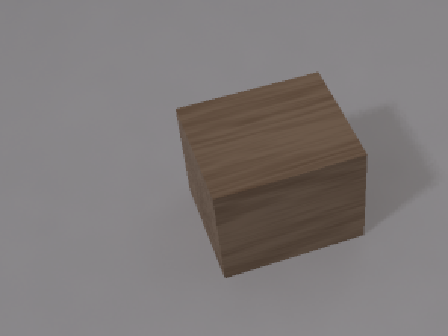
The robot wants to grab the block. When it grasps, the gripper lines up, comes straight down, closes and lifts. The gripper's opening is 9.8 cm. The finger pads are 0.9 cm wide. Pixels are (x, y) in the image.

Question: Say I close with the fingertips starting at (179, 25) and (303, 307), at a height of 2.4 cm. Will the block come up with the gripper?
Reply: Yes.
